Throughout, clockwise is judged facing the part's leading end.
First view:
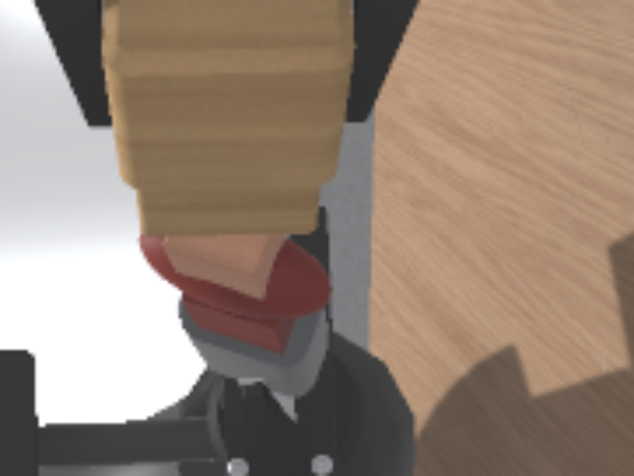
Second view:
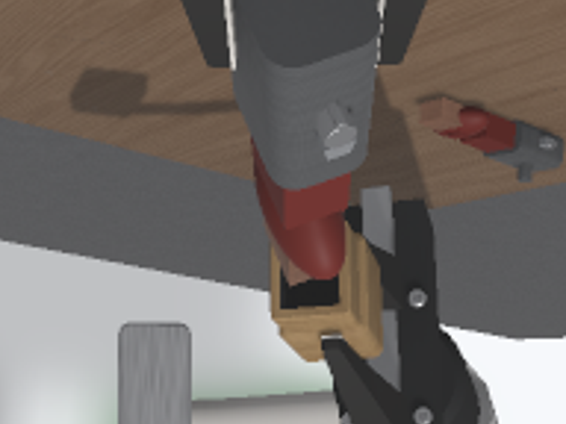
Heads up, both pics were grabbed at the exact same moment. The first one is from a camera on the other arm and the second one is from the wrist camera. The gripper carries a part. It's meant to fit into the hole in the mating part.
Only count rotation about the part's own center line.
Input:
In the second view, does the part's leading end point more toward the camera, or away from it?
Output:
Away
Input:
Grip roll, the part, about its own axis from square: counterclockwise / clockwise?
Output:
Clockwise
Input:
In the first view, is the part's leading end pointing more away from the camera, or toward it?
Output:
Toward
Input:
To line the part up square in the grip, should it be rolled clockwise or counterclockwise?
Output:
Counterclockwise
